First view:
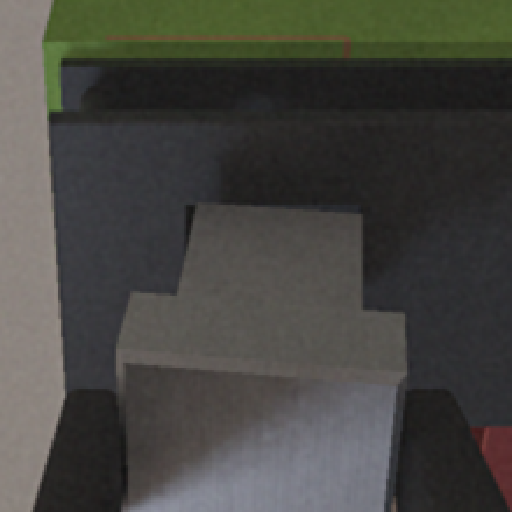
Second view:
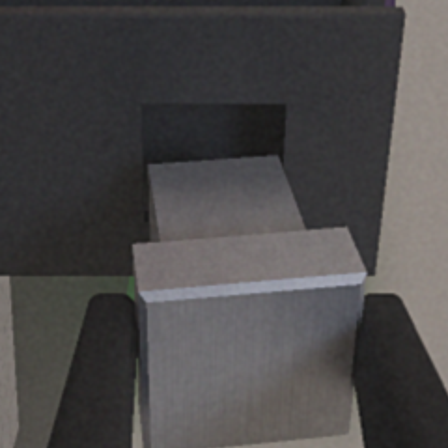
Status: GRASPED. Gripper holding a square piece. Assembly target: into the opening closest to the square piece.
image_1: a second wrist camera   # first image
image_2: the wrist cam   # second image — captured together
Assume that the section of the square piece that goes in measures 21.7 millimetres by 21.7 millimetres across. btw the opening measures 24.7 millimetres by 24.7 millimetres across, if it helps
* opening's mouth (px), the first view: (271, 276)
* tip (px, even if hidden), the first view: (276, 273)
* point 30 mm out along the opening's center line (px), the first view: (286, 425)
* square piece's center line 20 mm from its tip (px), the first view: (266, 371)
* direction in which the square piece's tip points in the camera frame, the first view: [0.13, -0.47, 0.87]
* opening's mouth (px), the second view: (212, 164)
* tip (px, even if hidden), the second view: (212, 211)
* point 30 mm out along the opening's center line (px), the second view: (217, 280)
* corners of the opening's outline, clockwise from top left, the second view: (140, 103), (286, 103), (280, 221), (143, 221)
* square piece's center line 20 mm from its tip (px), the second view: (231, 290)
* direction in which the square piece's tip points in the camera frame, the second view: [-0.13, -0.46, 0.88]
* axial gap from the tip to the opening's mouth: 6.4 mm
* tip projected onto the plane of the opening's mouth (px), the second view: (211, 189)
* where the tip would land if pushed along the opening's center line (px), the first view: (273, 246)
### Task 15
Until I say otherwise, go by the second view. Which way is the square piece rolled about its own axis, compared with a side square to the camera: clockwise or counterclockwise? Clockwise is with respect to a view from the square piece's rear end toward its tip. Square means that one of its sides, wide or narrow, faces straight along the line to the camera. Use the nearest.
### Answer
clockwise
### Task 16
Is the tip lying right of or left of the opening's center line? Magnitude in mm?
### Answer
0.3 mm left
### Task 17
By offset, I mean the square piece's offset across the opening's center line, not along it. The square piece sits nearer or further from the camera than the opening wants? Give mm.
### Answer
Further, 5.3 mm.
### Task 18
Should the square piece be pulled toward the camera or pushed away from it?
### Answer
pulled
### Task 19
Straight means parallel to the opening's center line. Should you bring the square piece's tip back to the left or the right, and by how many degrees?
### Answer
The right, 7°
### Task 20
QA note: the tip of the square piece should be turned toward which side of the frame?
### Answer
Right
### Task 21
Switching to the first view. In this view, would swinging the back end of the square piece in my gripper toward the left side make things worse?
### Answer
Yes
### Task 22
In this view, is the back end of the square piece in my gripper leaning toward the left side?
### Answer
Yes
